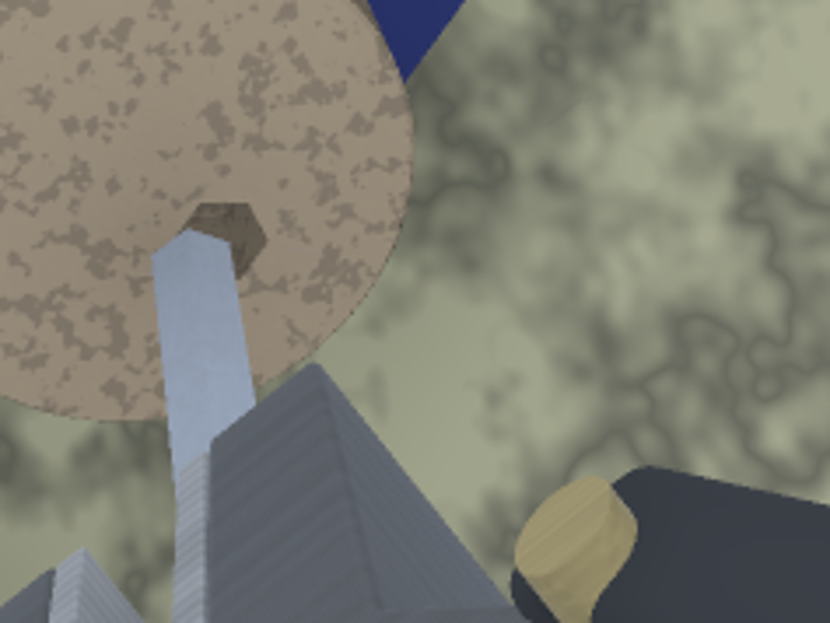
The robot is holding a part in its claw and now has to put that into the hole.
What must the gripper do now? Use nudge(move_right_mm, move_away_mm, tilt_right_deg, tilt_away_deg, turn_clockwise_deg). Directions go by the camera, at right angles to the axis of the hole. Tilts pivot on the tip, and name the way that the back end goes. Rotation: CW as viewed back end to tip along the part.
nudge(2.2, -1.0, 3, 4, -17)
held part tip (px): (192, 266)
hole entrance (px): (219, 242)
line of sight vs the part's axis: 32°
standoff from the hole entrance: 0 mm
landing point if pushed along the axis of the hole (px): (191, 263)
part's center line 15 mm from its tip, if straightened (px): (227, 411)
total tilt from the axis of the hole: 5°
